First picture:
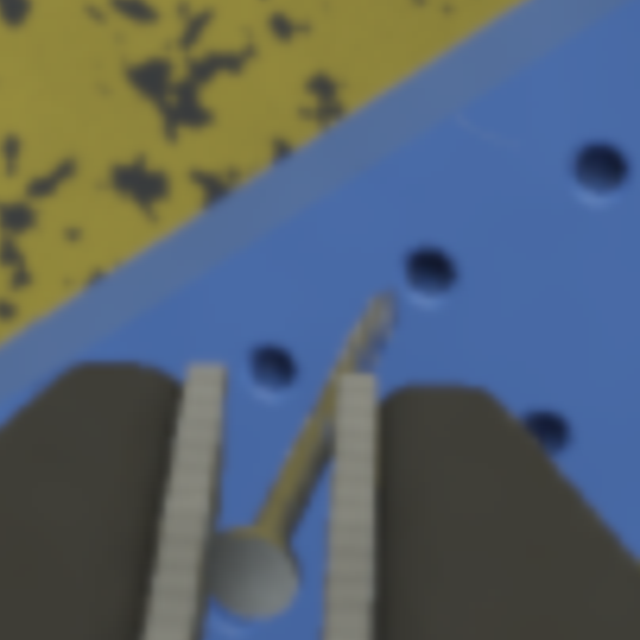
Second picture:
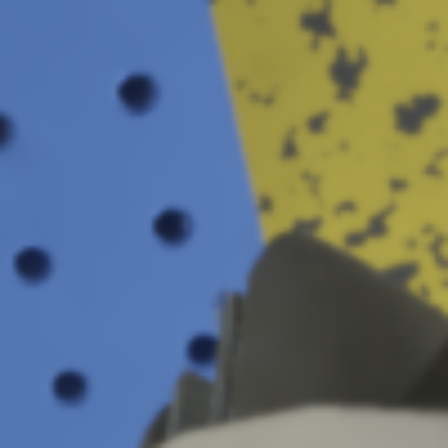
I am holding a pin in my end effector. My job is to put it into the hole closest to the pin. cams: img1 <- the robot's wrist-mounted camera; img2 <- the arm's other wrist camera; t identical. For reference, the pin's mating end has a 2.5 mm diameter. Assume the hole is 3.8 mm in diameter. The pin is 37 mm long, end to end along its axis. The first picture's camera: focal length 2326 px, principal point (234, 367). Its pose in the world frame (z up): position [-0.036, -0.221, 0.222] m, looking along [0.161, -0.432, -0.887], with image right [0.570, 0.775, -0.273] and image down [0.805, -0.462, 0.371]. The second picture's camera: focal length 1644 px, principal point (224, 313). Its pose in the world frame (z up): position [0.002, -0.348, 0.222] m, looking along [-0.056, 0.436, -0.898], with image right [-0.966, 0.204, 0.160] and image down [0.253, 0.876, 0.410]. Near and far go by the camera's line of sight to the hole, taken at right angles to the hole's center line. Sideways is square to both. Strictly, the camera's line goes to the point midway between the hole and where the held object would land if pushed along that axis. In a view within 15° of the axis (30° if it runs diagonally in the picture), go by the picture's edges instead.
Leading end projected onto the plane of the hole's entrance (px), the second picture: (203, 240)
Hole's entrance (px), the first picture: (428, 276)
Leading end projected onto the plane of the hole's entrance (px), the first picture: (432, 227)
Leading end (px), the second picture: (223, 290)
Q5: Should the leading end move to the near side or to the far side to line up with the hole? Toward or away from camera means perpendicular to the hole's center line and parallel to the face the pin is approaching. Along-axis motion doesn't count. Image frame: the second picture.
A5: Near side
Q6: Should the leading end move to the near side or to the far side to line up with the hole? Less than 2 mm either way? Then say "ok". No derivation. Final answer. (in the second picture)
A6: Near side
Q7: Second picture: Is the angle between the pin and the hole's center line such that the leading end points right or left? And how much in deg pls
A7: Hard to tell from this view: somewhere between 26.0° left and 10.0° right. A closer look or another angle would help.
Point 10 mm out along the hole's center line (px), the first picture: (400, 323)
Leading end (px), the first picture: (394, 288)
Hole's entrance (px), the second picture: (170, 227)
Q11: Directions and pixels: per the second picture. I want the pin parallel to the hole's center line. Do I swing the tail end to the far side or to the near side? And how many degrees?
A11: Hard to tell from this view: somewhere between 6.0° to the near side and 32.0° to the far side. I'd look again from closer, or from another side.
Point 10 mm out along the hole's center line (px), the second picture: (183, 263)
